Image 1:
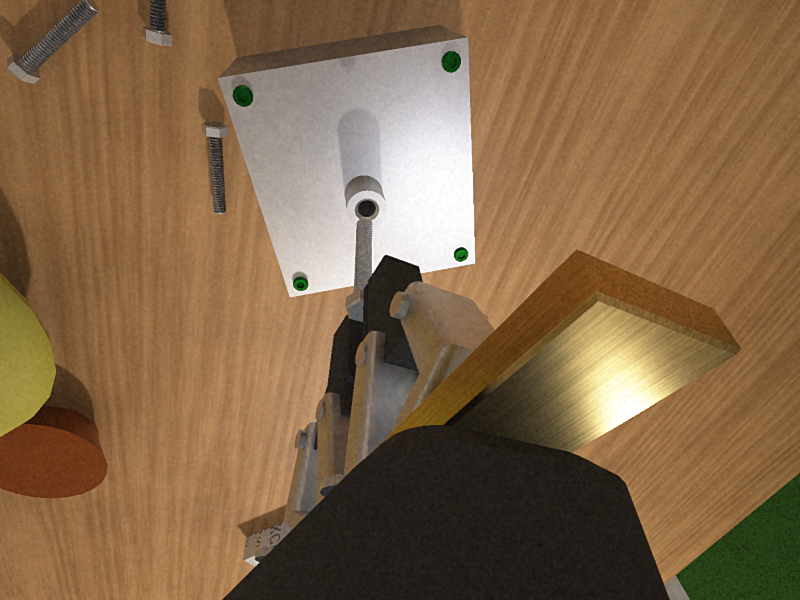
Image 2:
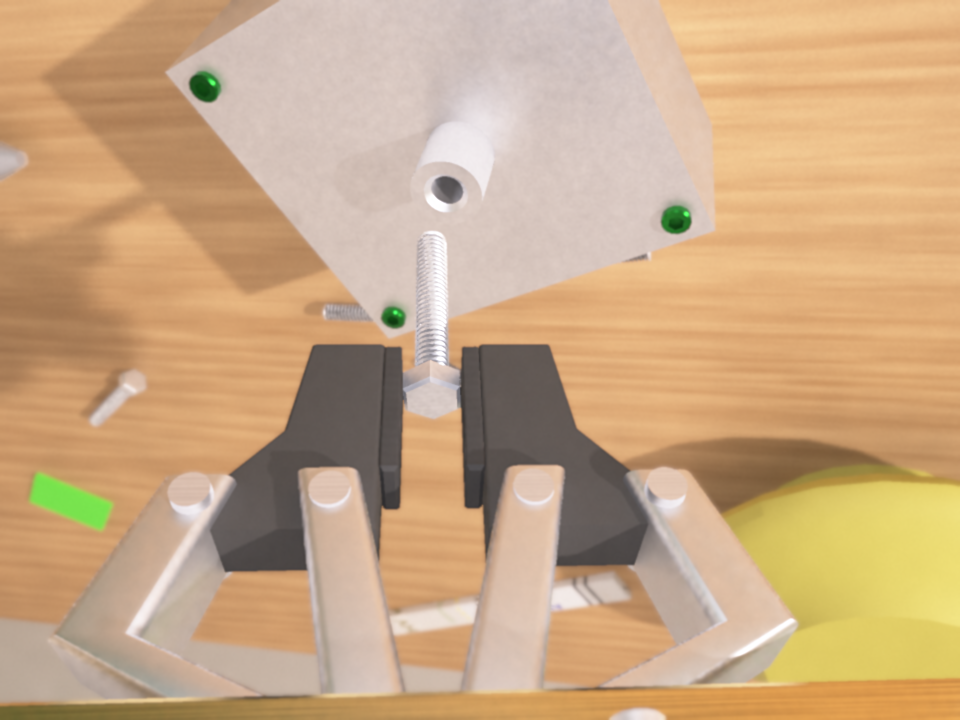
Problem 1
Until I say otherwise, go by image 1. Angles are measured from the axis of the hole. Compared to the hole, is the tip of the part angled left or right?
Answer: Right.

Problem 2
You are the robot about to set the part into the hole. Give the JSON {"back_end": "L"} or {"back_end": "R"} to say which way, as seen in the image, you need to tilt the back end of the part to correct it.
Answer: {"back_end": "R"}

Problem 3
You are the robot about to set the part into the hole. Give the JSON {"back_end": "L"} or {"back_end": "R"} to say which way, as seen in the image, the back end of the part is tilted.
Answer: {"back_end": "L"}

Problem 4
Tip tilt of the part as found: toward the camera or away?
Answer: As found, the tip is tilted 10° toward the camera.

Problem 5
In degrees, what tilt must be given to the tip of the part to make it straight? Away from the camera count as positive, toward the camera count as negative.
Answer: +10°

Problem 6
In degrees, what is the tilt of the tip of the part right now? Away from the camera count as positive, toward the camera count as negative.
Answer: -10°

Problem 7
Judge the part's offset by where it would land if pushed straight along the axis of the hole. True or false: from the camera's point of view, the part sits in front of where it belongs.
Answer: True

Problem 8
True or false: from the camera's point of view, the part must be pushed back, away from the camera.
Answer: True

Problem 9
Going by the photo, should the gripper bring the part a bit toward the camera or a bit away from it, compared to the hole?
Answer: A bit away from the camera, 1 mm.

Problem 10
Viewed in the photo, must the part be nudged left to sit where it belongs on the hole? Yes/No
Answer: No
